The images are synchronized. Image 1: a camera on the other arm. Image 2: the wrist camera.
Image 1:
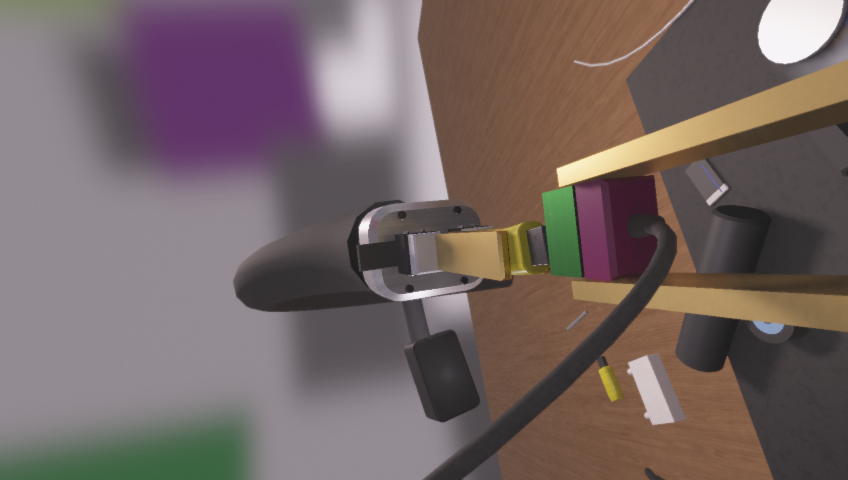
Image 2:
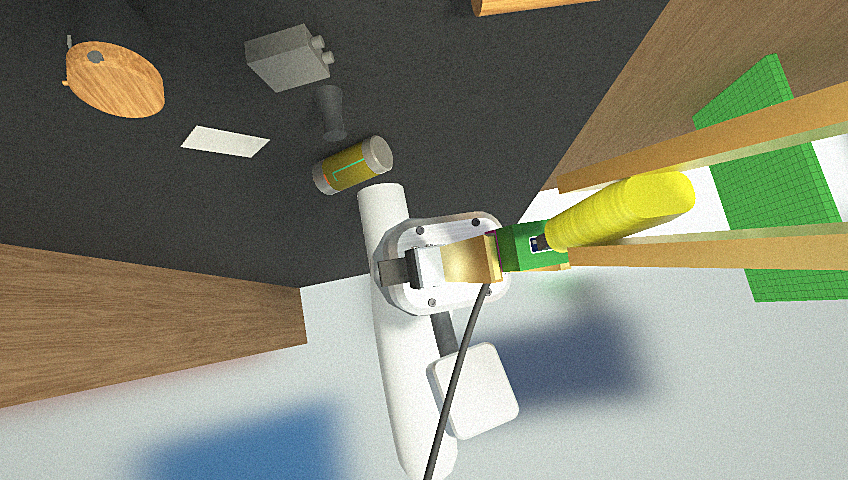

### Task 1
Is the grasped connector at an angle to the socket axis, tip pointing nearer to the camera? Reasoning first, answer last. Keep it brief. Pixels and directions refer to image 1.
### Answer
Tip at (551, 244)
30 mm back along its center line: (514, 251)
If it were straight, that would be at (504, 245)
The difference has a component of 9.5 px further from the camera
At about 2.37 px/mm, that's 9.5 / 2.37 = 4.0 mm
Its back end leans asin(4.0 / 30) = 8° that way, so its tip points nearer to the camera
Final answer: yes

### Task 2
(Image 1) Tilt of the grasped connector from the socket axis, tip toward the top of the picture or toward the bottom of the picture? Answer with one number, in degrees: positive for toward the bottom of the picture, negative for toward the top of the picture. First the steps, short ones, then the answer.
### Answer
Tip at (551, 244)
30 mm back along its center line: (514, 251)
If it were straight, that would be at (504, 245)
The difference has a component of 5.9 px toward the bottom of the picture
At about 2.65 px/mm, that's 5.9 / 2.65 = 2.2 mm
Its back end leans asin(2.2 / 30) = 4° that way, so its tip points toward the top of the picture
Final answer: -4

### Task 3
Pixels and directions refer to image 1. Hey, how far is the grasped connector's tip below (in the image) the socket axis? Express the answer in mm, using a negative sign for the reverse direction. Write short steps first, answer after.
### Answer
Tip at (551, 244), socket at (570, 231)
Gap along the axis ≈ 9.6 mm
Pushed straight in, it lands at (571, 243)
Its miss has a component of 11.9 px toward the bottom of the picture
Scale that way ≈ 3.52 px/mm
Offset = 11.9 / 3.52 = 3.4 mm
Final answer: 3.4

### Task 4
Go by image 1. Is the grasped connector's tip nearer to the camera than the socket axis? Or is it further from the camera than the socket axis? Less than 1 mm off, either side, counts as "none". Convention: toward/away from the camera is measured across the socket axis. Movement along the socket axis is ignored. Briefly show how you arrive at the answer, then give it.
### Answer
Image 1: tip at (551, 244), socket at (570, 231)
Image 2: tip at (554, 241), socket at (547, 242)
Let g be the gap along the axis, d the offset away from image 1's camera, and s the offset downward in image 1
s ≈ 3.4 mm
In image 1 it looks 5.6 mm out along the axis: 0.6 g - 0.8 d + 0.02 s = 5.6
In image 2 it looks 0.0 mm across the axis (down is positive): -1.0 d + 0.06 s = 0.0
Solving: g = 9.5 mm, d = 0.2 mm
Final answer: none

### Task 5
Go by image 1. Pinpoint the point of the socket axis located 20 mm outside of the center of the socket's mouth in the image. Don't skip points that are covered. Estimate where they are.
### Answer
(531, 234)

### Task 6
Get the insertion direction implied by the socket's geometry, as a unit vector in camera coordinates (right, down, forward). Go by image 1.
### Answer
[0.29, -0.02, -0.96]

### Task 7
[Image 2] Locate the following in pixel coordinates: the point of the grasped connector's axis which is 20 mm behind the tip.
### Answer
(589, 225)

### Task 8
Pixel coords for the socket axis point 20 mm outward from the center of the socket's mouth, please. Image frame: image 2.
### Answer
(585, 236)

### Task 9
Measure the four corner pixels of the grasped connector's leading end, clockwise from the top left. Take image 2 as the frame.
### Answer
(534, 237), (570, 231), (573, 245), (538, 251)

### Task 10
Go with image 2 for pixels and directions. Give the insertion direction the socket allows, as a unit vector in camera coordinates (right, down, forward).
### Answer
[-0.25, 0.09, 0.96]

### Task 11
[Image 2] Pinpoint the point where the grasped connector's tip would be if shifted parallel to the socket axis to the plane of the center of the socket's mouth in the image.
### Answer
(538, 244)
